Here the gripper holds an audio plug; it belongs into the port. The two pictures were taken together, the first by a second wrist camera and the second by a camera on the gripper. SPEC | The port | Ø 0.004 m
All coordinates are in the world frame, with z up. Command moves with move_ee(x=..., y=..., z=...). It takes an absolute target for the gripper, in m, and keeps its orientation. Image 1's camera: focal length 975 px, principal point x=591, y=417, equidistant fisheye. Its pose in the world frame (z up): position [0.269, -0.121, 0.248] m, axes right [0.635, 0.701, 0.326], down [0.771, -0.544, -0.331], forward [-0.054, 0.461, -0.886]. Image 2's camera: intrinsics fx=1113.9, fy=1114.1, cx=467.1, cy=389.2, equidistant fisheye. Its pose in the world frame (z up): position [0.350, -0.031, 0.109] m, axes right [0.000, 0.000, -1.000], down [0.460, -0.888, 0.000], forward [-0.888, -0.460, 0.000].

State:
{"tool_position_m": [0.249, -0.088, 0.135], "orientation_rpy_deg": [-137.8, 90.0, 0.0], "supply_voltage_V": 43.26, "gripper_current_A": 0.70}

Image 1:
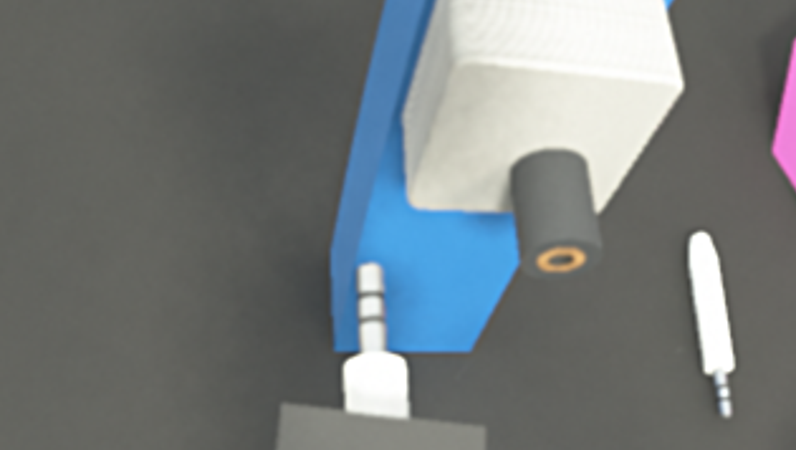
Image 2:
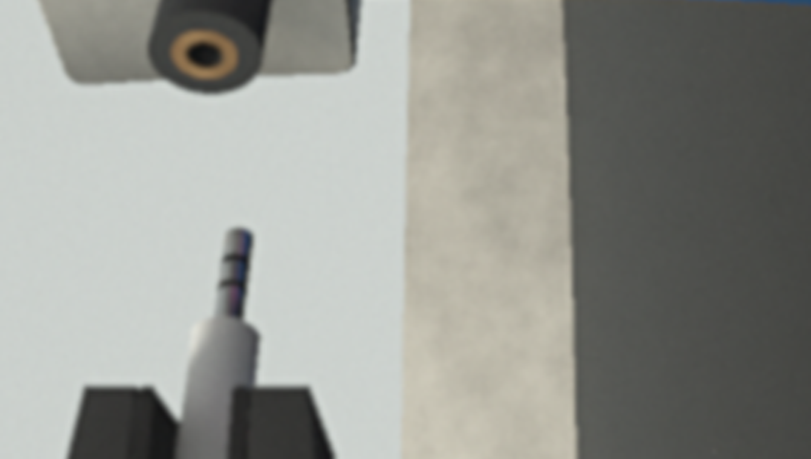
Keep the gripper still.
move_ee(x=0.249, y=-0.088, z=0.135)

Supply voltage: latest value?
43.26 V
